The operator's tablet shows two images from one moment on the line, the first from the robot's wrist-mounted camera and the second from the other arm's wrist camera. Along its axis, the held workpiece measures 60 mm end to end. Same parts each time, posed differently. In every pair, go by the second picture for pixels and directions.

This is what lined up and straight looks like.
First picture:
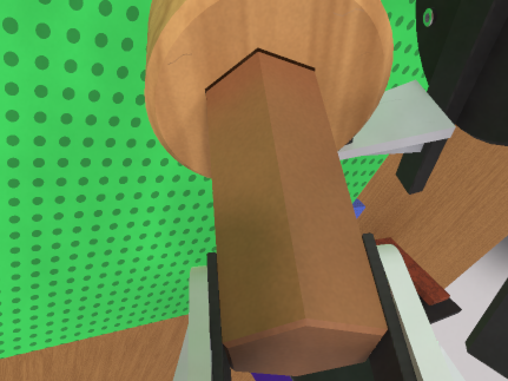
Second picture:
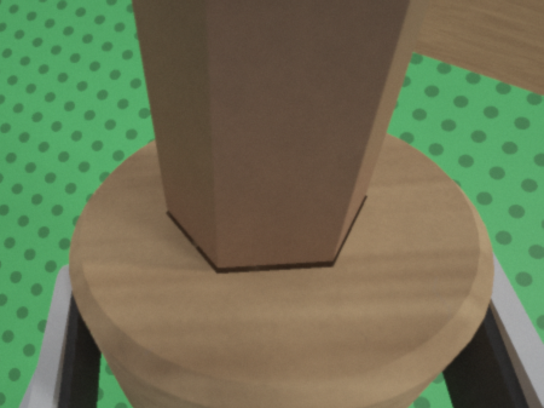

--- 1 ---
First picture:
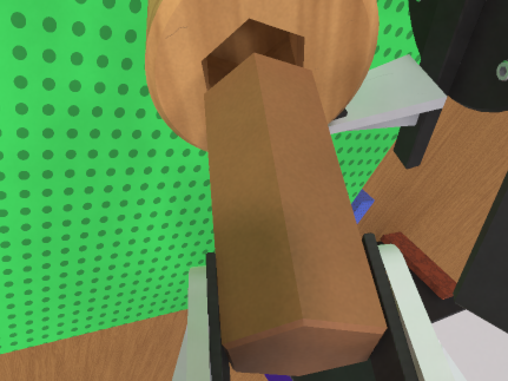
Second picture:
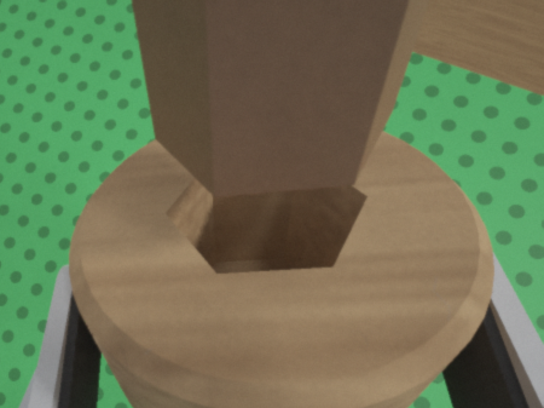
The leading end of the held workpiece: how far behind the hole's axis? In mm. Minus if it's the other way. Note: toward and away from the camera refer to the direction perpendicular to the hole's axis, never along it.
0.2
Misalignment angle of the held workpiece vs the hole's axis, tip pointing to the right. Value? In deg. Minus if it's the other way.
0
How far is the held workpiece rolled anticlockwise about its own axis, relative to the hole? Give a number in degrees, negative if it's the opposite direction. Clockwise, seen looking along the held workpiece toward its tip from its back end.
0
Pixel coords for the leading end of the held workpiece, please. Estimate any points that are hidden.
(268, 131)

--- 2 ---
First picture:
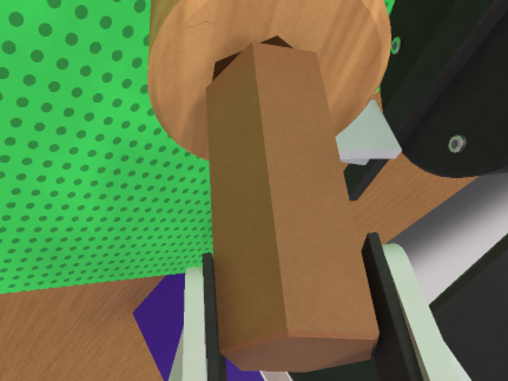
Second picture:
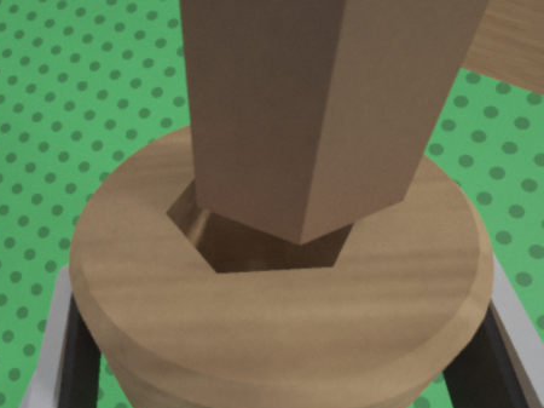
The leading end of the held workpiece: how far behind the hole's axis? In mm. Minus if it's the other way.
1.1
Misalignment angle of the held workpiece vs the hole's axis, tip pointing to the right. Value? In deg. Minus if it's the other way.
0
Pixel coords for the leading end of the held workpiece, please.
(290, 173)

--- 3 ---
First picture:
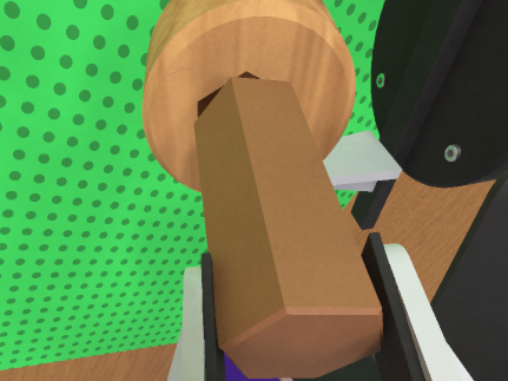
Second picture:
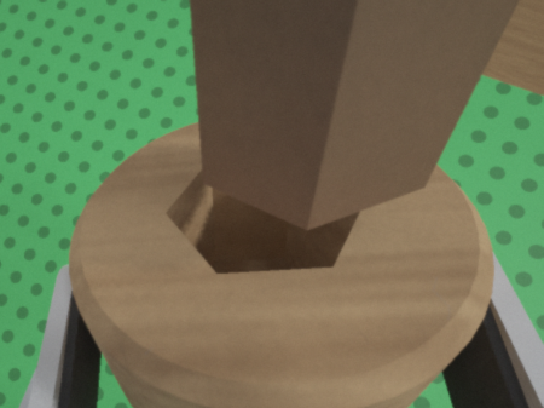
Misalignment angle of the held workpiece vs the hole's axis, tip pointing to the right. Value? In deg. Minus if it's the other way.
0
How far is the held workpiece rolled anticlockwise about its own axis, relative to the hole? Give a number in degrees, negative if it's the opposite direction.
21
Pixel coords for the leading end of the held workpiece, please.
(306, 152)

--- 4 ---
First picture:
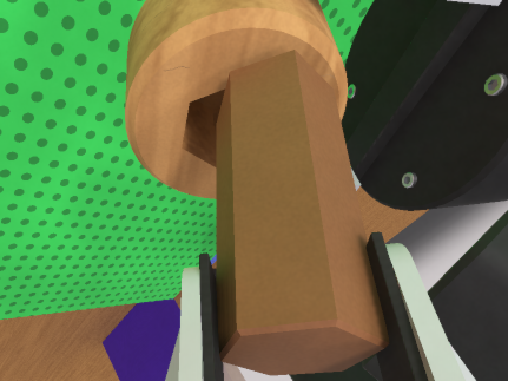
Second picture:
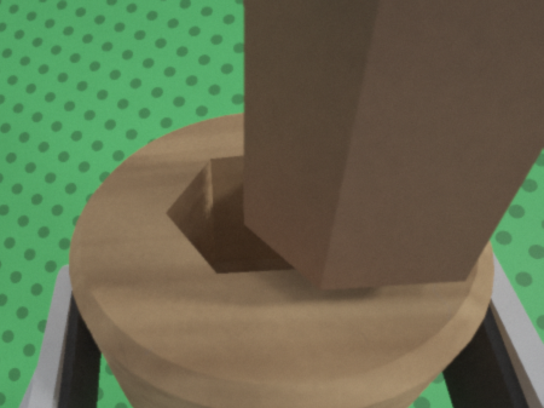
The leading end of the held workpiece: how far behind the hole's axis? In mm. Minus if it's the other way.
-3.6
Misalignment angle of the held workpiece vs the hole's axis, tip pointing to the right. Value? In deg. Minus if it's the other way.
2
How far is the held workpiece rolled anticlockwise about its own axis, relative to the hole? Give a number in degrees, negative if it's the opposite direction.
0
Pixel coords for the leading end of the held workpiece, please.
(357, 218)

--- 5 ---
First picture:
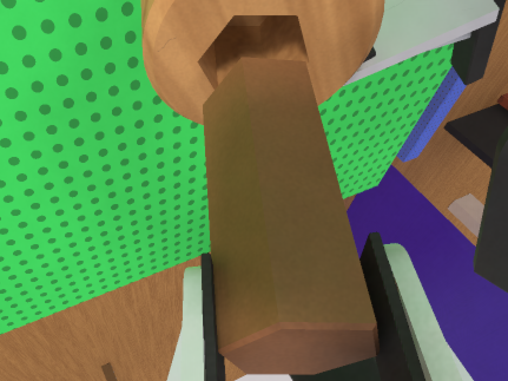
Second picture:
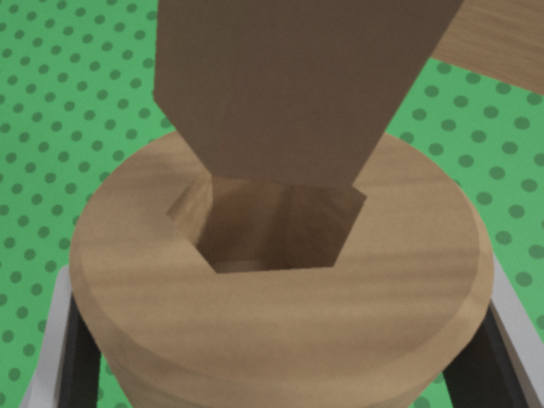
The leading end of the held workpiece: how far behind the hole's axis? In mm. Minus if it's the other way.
0.0
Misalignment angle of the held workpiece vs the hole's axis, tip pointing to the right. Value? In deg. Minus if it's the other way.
-12
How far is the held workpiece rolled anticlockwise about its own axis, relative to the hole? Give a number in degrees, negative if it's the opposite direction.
-2
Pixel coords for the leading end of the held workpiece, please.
(269, 117)
